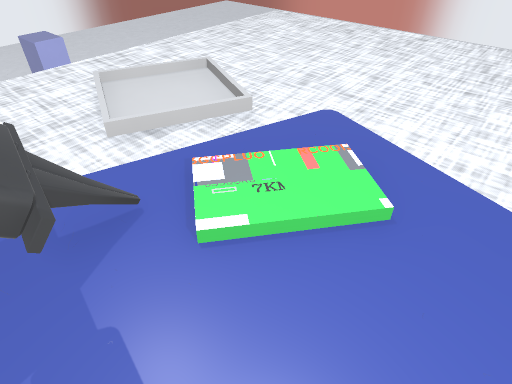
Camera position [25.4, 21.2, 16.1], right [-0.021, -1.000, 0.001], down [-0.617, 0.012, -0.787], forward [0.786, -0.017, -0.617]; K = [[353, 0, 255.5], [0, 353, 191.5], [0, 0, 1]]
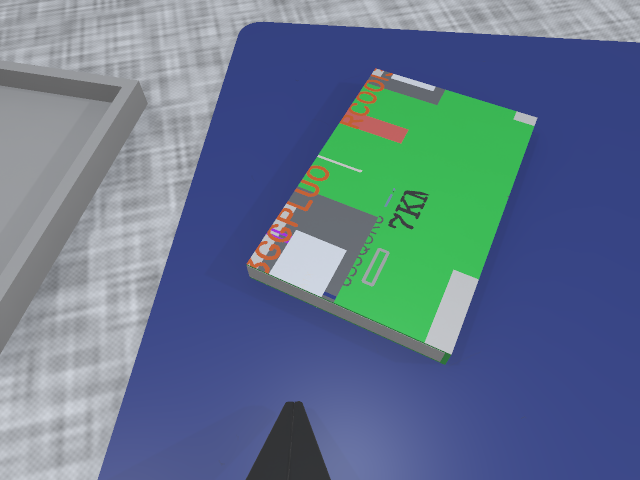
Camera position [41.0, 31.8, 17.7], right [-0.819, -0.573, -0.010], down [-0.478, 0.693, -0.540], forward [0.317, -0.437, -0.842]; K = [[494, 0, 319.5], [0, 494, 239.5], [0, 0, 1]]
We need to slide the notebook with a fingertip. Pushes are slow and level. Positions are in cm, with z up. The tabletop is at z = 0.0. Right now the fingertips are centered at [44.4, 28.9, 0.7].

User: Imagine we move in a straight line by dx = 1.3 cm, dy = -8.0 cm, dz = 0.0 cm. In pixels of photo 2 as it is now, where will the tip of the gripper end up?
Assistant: [383, 227]

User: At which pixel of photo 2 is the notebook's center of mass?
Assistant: [404, 191]

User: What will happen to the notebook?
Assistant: It slides along with almost no turn.
